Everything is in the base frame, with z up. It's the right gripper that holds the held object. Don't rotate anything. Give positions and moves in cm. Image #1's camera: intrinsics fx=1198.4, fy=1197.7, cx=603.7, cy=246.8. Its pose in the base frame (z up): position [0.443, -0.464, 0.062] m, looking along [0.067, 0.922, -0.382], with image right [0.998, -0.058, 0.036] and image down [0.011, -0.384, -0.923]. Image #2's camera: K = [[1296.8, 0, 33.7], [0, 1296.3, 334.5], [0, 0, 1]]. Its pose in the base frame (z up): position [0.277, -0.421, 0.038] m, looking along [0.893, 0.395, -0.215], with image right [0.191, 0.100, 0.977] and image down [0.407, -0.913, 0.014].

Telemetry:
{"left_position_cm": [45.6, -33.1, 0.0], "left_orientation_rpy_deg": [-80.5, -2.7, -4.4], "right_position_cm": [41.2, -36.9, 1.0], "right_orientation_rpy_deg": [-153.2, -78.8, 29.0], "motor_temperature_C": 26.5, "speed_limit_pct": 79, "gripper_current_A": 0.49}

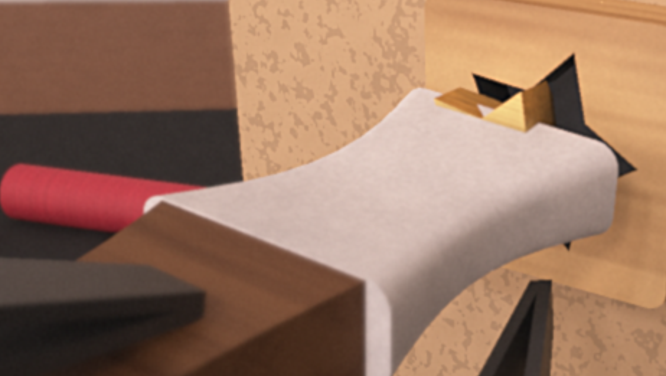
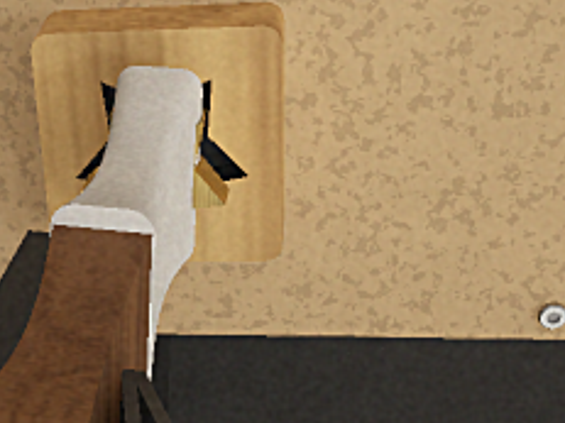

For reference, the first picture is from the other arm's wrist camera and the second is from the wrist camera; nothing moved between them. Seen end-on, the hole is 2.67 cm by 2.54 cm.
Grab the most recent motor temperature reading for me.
26.5 C
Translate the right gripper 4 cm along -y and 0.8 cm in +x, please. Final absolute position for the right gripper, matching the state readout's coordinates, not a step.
[42.0, -40.9, 1.0]
